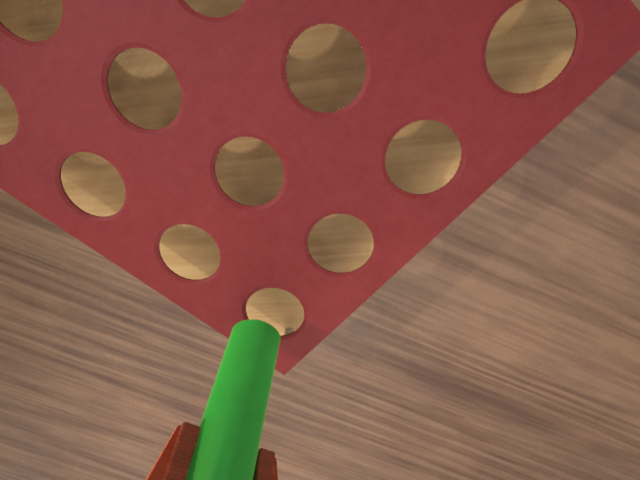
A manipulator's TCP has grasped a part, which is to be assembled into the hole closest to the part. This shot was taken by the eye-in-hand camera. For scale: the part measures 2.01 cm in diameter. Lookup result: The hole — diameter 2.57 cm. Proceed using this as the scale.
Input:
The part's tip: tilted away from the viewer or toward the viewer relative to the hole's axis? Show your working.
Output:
Tip at (256, 333)
50 mm back along its center line: (221, 466)
If it were straight, that would be at (215, 446)
The difference has a component of 21.5 px away from the viewer
At about 2.14 px/mm, that's 21.5 / 2.14 = 10.0 mm
Its rear end leans asin(10.0 / 50) = 12° that way, so its tip points toward the viewer
Answer: Toward

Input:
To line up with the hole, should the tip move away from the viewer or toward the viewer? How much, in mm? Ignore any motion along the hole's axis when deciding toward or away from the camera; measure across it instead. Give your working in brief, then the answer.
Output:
Tip at (256, 333), hole at (274, 314)
Gap along the axis ≈ 9.3 mm
Pushed straight in, it lands at (261, 319)
Its miss has a component of 8.9 px away from the viewer
Scale that way ≈ 1.86 px/mm
Offset = 8.9 / 1.86 = 4.8 mm
Answer: Toward, 4.8 mm

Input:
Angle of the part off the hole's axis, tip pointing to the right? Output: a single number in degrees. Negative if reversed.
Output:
-4

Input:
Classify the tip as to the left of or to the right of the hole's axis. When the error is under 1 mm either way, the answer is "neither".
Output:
Left

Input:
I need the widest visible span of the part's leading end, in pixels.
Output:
42 px

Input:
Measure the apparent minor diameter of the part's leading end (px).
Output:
26 px

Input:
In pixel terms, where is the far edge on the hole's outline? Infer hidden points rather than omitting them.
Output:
(266, 336)

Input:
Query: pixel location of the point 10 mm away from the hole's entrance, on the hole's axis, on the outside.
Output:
(269, 329)
